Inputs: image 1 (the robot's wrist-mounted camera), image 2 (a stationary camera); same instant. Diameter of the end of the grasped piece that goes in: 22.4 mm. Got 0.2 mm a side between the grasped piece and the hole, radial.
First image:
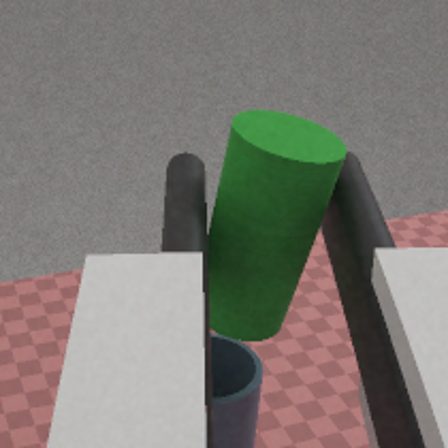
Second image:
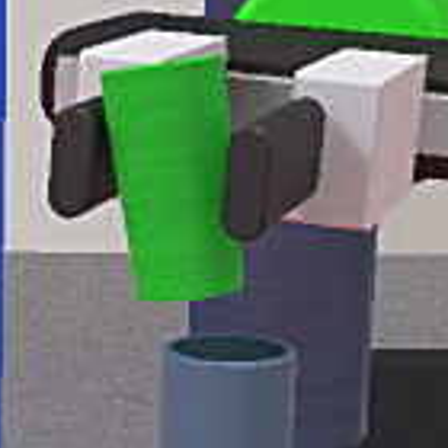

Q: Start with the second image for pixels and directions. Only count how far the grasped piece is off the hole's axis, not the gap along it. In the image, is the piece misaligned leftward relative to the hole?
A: Yes

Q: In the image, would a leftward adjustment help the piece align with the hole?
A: No

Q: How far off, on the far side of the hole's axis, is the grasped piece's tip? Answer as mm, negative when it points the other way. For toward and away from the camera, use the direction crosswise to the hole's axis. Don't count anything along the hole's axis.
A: -3.2

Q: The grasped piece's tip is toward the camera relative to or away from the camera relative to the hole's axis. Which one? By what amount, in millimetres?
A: 3.2 mm toward

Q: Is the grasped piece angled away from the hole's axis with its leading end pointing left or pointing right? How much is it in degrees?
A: 9° right

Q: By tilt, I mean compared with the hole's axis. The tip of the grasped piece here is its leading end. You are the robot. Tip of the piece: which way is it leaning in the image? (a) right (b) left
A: a

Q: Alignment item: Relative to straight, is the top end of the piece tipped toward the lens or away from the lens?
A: The top end is tipped 3° away from the lens.

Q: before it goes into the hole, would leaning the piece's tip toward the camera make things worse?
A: yes
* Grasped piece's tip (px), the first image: [238, 312]
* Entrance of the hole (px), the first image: [206, 365]
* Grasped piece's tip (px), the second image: [190, 292]
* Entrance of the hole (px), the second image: [228, 348]
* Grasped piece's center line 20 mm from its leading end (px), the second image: [177, 190]
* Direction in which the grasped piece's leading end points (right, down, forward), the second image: [0.15, 0.98, 0.15]
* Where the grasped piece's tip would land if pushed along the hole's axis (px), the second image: [188, 350]
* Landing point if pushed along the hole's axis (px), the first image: [235, 353]
